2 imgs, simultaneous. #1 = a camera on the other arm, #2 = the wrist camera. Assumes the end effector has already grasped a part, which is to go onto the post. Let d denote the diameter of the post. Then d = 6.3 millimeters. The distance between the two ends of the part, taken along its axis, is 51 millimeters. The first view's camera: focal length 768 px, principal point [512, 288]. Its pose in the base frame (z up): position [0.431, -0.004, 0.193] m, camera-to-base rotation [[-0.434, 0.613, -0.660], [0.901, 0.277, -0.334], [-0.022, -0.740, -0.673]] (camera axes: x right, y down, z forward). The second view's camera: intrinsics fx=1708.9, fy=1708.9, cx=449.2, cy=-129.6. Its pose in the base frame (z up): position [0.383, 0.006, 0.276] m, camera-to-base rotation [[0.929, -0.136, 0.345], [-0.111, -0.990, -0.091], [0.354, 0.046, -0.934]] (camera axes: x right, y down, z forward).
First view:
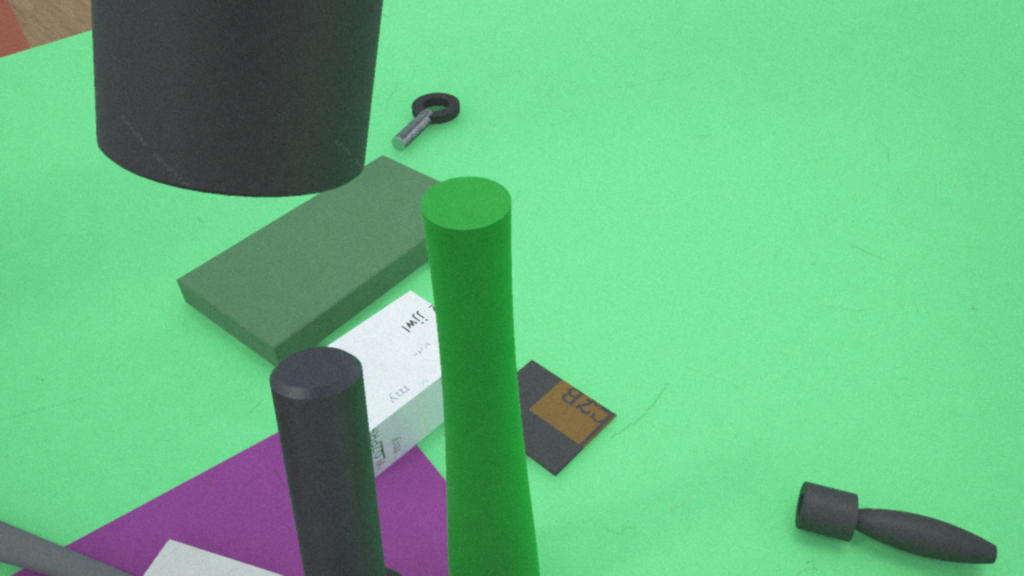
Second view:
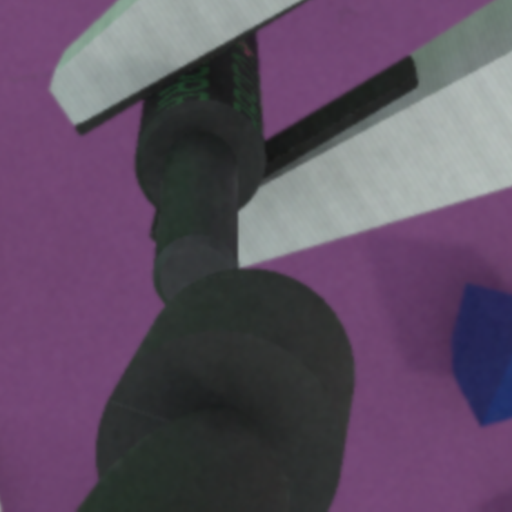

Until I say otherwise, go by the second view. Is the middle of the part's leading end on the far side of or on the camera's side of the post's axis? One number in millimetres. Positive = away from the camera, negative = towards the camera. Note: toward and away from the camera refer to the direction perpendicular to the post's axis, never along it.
-0.4
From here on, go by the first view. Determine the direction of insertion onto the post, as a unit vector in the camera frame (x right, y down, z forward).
[0.01, 0.89, 0.46]
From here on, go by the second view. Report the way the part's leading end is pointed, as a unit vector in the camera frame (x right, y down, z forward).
[0.00, -0.02, 1.00]
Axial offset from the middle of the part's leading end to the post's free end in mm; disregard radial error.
16.3 mm
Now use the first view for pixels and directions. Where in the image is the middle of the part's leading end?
[238, 152]
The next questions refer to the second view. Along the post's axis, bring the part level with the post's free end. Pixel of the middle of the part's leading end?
[244, 271]
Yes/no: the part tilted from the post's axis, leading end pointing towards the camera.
No
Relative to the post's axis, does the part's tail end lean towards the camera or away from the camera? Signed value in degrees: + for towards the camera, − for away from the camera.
9
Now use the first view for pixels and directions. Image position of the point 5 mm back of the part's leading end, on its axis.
[241, 62]
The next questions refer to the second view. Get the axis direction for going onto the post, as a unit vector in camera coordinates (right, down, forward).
[-0.13, -0.18, 0.98]
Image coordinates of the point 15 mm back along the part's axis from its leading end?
[217, 458]
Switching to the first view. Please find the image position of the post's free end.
[315, 366]
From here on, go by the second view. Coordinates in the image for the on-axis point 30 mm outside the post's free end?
[187, 495]
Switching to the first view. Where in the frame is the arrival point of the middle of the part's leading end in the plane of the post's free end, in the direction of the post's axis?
[280, 393]
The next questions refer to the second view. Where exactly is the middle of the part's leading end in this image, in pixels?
[247, 373]
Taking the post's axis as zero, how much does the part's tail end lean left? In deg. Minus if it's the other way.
7
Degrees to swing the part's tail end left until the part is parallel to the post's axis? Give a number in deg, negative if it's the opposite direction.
-7
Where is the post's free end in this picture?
[195, 278]
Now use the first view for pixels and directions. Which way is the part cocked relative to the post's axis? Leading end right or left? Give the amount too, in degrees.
Left, 11°
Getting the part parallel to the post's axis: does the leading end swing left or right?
Right
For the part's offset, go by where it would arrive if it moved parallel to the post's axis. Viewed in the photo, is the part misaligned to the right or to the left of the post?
Left
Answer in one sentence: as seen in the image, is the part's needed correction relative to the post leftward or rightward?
Its needed correction is rightward.
